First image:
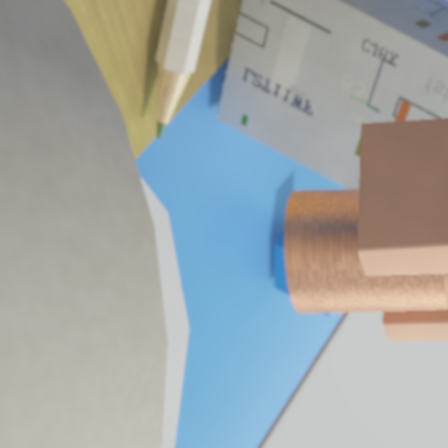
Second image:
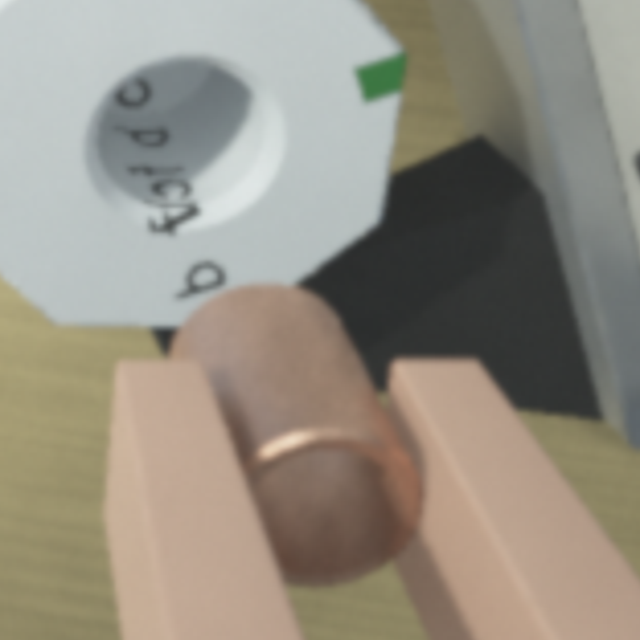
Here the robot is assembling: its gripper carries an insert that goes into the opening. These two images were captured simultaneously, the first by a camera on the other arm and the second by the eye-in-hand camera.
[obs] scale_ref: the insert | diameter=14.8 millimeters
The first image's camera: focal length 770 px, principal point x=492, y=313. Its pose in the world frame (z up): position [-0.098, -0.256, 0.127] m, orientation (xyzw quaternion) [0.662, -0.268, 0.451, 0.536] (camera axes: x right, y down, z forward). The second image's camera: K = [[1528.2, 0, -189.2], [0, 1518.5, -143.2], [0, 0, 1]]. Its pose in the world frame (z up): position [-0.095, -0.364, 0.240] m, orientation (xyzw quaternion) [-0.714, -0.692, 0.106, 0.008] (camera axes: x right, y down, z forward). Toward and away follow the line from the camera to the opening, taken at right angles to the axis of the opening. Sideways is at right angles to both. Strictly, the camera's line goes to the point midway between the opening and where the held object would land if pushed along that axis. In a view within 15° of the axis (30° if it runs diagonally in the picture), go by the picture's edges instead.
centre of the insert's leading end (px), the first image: x=298, y=252
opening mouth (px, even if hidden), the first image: x=112, y=322
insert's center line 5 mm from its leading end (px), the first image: x=340, y=251
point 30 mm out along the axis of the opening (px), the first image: x=365, y=315
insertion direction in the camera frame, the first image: [-1.00, 0.03, -0.03]
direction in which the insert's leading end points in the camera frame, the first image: [-1.00, 0.03, -0.03]
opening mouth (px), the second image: x=184, y=144
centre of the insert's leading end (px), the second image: x=257, y=356
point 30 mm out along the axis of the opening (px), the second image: x=272, y=339
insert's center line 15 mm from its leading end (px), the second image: x=311, y=483
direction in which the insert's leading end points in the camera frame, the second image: [0.01, -0.33, 0.94]
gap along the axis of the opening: 22 mm
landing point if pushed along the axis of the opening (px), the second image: x=196, y=213
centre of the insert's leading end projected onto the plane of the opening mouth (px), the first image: x=114, y=256
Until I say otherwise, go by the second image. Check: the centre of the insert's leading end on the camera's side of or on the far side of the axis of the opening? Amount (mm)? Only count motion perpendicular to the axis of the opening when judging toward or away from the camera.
far side, 8 mm
